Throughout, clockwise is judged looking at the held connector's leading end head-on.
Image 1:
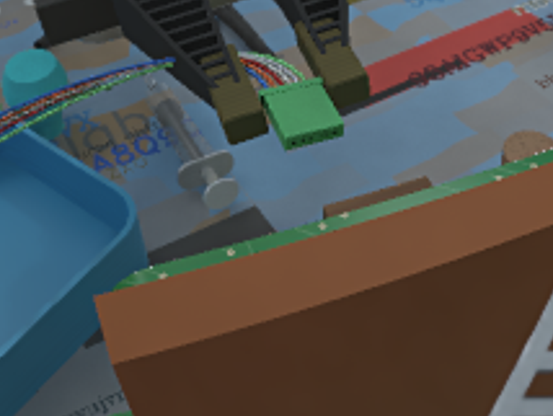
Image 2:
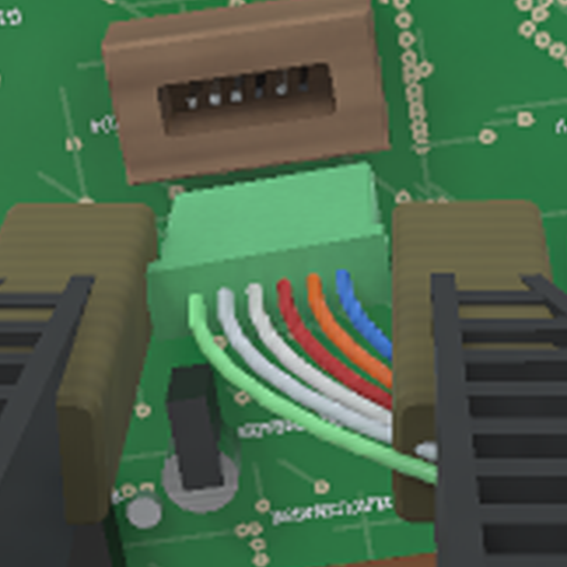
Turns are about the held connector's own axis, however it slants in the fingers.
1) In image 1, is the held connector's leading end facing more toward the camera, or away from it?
Toward
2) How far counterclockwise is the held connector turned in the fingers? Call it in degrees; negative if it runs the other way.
-9
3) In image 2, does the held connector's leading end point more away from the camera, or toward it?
Away
